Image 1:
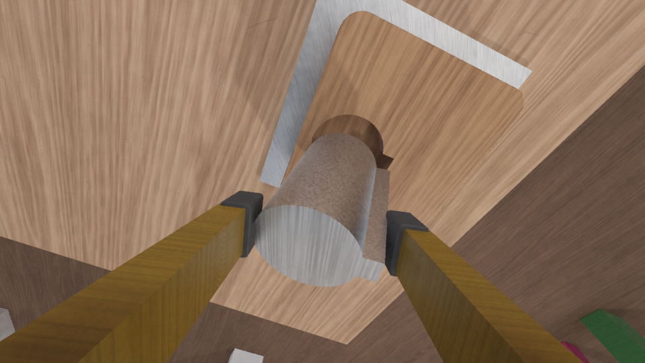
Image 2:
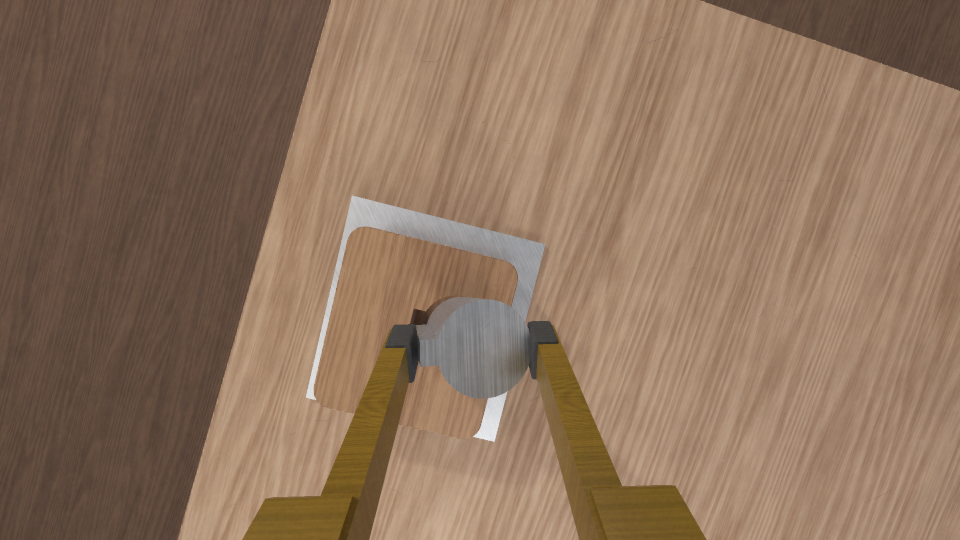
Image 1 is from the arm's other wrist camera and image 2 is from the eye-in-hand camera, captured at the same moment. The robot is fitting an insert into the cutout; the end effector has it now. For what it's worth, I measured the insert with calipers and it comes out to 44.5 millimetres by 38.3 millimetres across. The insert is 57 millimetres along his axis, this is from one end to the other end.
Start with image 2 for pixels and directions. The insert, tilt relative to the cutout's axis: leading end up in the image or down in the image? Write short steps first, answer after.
Leading end at (460, 331)
50 mm back along its center line: (481, 345)
If it were straight, that would be at (456, 360)
The difference has a component of 13.4 px up in the image
At about 2.42 px/mm, that's 13.4 / 2.42 = 5.5 mm
Its tail end leans asin(5.5 / 50) = 6° that way, so its leading end points down in the image
So: down

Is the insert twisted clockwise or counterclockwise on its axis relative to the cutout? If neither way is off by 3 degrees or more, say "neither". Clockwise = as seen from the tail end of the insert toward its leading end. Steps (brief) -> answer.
Across its leading end, its midline runs from (459, 297) to (462, 366)
Matched to the cutout, that would run from (468, 297) to (453, 366)
So it's rolled about 15° counterclockwise
So: counterclockwise

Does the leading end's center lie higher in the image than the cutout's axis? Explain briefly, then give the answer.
Leading end at (460, 331), cutout at (455, 331)
Gap along the axis ≈ 15.7 mm
Pushed straight in, it lands at (462, 325)
Its miss has a component of 5.5 px up in the image
Scale that way ≈ 1.66 px/mm
Offset = 5.5 / 1.66 = 3.3 mm
So: yes

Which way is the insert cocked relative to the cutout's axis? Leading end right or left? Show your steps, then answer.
Leading end at (460, 331)
50 mm back along its center line: (481, 345)
If it were straight, that would be at (456, 360)
The difference has a component of 25.6 px right
At about 2.46 px/mm, that's 25.6 / 2.46 = 10.4 mm
Its tail end leans asin(10.4 / 50) = 12° that way, so its leading end points left
So: left

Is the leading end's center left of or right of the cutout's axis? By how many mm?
3.6 mm right

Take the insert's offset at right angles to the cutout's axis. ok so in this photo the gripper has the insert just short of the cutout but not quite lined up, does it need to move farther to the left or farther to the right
farther to the left
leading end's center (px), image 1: (339, 167)
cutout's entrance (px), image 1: (346, 151)
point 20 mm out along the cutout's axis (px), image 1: (348, 166)
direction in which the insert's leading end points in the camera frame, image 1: [0.26, -0.54, 0.80]
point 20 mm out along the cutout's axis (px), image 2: (453, 339)
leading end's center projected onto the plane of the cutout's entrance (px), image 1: (338, 155)

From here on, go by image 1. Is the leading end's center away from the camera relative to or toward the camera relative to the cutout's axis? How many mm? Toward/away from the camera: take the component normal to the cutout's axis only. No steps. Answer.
2.2 mm away

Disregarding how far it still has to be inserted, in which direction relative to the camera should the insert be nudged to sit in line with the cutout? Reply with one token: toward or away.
toward

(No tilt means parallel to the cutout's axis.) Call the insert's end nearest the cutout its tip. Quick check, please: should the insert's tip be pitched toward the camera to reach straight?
No

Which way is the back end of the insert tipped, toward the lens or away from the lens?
Away from the lens
